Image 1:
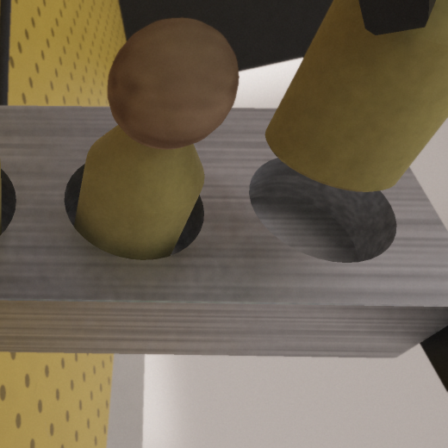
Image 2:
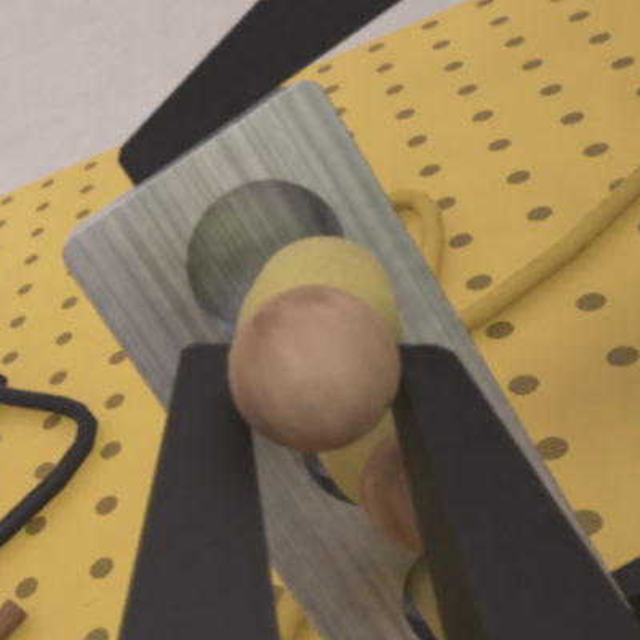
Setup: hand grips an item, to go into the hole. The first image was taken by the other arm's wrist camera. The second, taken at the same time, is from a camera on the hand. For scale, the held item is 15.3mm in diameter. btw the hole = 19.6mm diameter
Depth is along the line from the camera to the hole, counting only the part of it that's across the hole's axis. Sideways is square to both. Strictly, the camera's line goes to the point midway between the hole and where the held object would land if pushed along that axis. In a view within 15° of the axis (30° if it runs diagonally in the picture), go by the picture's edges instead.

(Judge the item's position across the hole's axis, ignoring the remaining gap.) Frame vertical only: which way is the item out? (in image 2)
Toward the bottom

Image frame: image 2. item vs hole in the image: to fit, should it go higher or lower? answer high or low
high

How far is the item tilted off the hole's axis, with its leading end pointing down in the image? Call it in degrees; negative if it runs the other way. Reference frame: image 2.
-1

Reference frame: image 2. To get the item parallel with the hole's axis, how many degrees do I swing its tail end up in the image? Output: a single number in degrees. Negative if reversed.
+1

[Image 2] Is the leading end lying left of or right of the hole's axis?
Right

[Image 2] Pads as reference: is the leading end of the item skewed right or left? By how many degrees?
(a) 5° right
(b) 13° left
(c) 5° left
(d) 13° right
d

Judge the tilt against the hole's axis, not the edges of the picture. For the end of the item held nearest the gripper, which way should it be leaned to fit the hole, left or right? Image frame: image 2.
right

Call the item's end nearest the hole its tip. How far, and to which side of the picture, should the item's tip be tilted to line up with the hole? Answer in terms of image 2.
13° to the left
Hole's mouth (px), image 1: (320, 204)
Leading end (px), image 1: (327, 155)
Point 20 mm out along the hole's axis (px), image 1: (413, 87)
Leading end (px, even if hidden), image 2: (321, 305)
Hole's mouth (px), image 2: (267, 261)
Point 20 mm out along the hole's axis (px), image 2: (297, 284)
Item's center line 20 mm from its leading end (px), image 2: (316, 344)
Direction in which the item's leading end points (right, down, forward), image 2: [0.23, -0.27, 0.93]
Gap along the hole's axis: 11 mm
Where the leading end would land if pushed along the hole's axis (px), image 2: (302, 290)
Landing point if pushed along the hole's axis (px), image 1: (286, 213)

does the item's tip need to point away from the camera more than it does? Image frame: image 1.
yes

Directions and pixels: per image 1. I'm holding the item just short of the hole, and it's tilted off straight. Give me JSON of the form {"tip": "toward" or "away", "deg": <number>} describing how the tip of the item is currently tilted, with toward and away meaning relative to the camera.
{"tip": "toward", "deg": 13}
